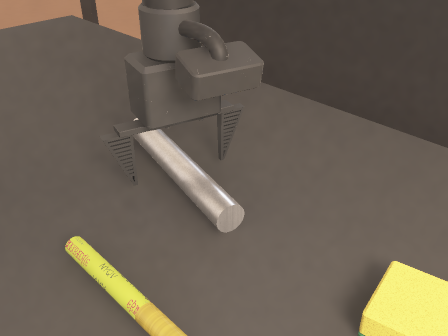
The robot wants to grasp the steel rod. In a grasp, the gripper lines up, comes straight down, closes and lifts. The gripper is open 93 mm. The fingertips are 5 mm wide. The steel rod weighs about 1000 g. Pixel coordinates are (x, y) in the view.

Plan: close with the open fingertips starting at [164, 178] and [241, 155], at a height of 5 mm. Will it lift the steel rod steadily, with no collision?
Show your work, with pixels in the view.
Way in: clear.
The fingers overlap it by 24 mm from their tips.
Width at the pads: 28 mm
Once gripped, the pads press on it head-on.
Weight: about 1000 g
Center of mass: [179, 166], 2 mm horizontally from the middle of where it's gripped
The pads can hold that.
Answer: Yes
